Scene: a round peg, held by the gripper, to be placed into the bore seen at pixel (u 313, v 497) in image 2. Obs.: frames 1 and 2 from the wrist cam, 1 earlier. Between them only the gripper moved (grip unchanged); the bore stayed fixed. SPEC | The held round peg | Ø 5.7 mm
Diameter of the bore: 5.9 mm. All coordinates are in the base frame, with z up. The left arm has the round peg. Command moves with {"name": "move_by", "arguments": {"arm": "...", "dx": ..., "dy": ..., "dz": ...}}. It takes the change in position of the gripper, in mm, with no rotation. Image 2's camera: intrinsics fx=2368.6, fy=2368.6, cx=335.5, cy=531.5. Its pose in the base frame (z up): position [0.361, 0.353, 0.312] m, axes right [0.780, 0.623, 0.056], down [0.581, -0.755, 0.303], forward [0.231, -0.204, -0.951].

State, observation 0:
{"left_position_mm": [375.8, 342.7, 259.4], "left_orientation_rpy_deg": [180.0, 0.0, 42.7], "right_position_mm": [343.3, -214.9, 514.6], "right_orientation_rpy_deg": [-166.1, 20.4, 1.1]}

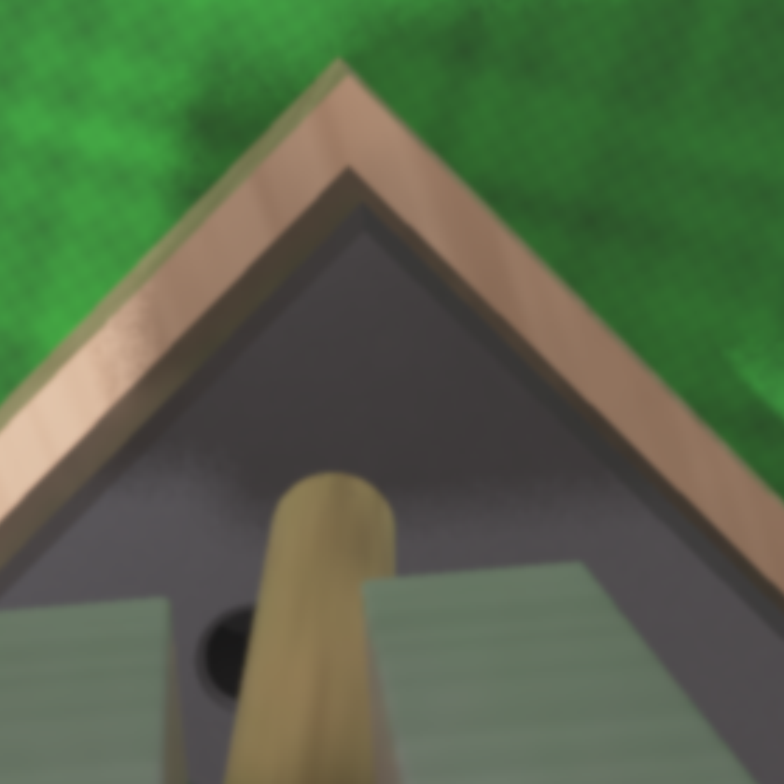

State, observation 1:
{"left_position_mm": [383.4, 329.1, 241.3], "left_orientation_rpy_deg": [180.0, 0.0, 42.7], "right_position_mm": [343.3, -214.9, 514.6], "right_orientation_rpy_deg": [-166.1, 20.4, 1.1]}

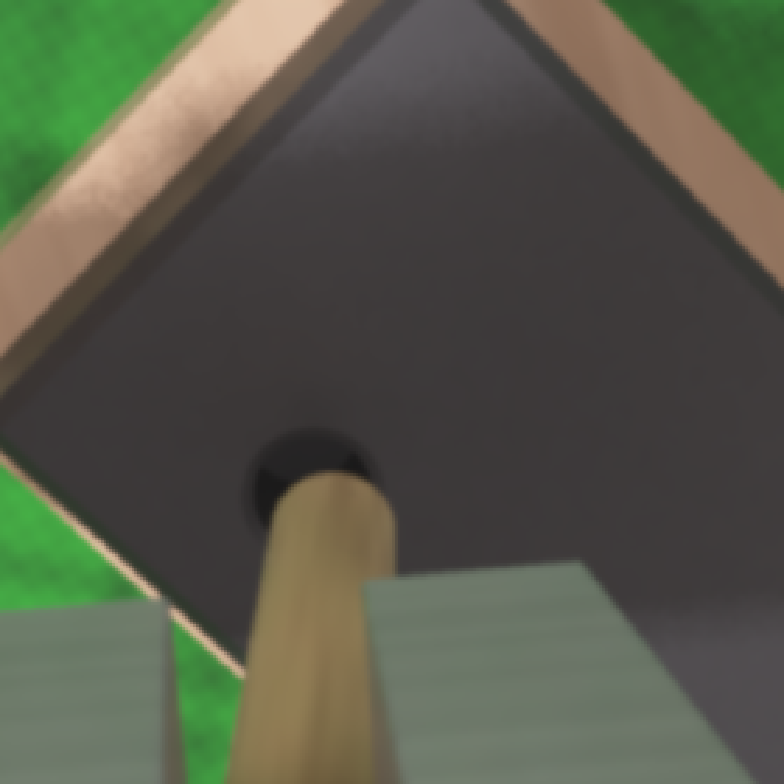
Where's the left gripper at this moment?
[383.4, 329.1, 241.3]

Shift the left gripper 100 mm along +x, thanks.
{"name": "move_by", "arguments": {"arm": "left", "dx": 100.0, "dy": 0.0, "dz": 0.0}}

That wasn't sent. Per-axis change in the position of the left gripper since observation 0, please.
[7.6, -13.6, -18.1]
